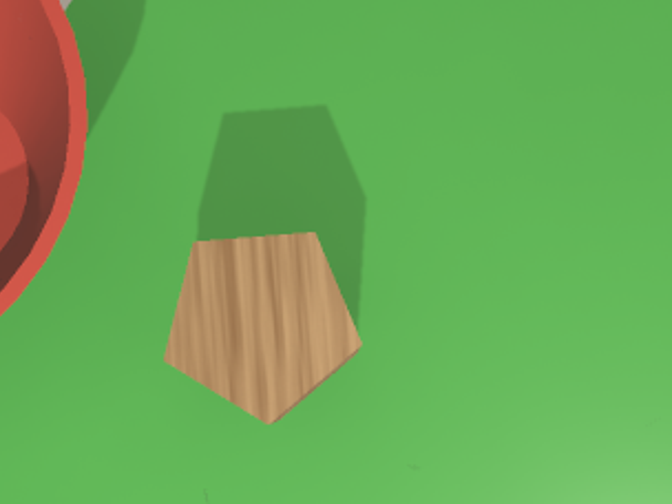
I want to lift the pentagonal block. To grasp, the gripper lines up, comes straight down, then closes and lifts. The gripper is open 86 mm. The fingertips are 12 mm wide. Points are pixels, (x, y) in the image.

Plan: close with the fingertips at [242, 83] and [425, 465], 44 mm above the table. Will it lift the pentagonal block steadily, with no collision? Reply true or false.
false
